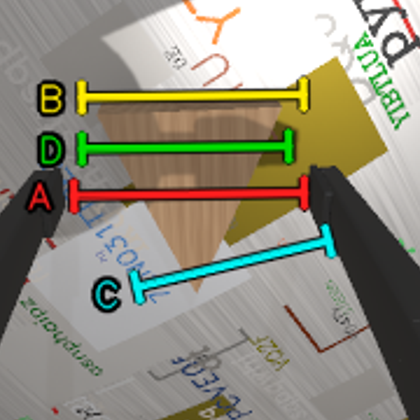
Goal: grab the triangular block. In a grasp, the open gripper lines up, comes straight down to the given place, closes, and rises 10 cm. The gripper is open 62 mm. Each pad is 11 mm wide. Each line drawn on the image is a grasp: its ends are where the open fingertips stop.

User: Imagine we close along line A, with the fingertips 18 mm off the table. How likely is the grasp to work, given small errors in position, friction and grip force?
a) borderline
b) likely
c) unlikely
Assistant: c
